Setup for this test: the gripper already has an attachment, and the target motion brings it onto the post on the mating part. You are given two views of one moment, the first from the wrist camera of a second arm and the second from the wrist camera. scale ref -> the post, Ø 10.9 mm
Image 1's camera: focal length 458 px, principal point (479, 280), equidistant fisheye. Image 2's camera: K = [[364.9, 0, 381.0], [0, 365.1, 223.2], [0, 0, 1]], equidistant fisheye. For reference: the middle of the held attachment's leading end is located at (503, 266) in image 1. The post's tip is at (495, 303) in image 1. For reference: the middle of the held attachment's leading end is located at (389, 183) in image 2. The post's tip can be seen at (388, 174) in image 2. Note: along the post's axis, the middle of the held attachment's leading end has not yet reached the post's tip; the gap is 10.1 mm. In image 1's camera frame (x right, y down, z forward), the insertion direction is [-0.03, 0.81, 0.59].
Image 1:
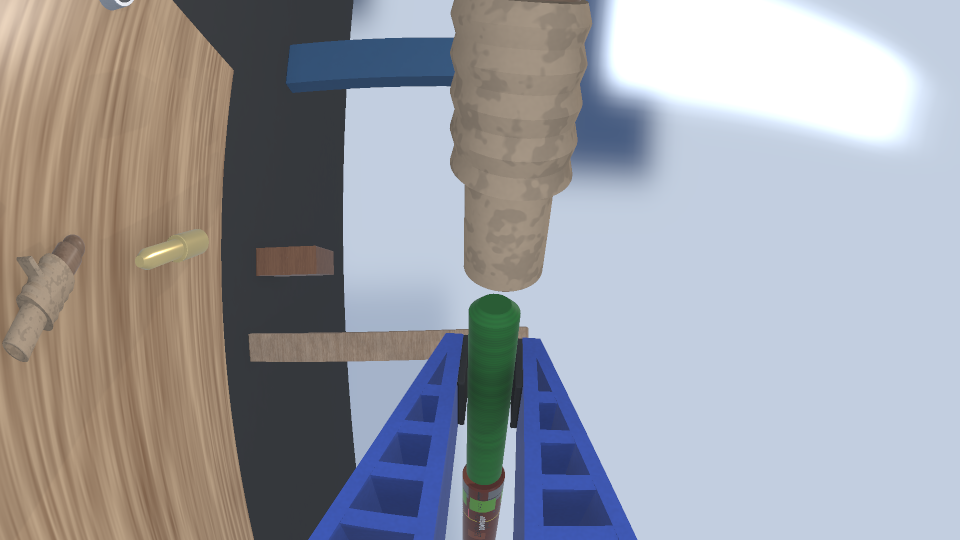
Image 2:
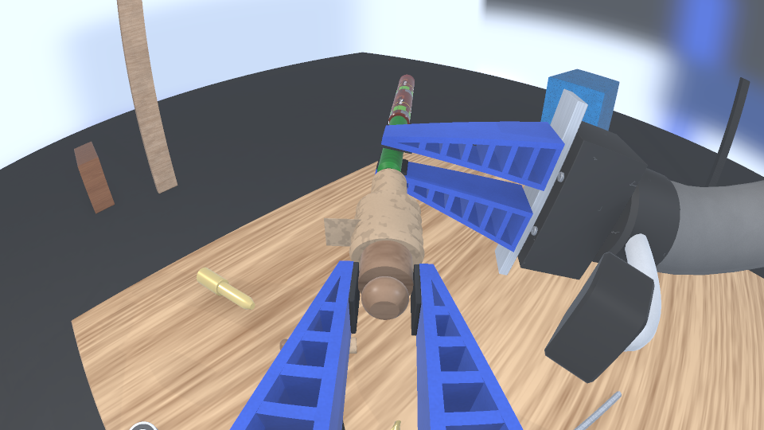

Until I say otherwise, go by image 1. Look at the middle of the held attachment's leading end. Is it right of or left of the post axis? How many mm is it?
right, 1.1 mm

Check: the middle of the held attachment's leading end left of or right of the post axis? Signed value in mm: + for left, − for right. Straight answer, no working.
-1.1

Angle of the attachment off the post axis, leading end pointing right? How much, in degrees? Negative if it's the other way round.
0

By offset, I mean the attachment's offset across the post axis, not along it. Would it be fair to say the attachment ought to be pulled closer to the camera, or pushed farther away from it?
pushed

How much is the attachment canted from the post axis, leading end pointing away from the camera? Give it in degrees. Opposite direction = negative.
4
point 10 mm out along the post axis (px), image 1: (497, 263)
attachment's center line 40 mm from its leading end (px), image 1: (518, 53)
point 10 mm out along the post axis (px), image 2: (386, 185)
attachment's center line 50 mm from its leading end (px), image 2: (386, 262)
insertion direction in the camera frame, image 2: [0.11, -0.58, 0.80]
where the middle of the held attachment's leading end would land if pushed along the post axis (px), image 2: (391, 172)
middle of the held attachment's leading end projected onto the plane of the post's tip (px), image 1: (500, 307)

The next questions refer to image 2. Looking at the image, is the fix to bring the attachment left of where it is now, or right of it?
The fix is to bring it left.
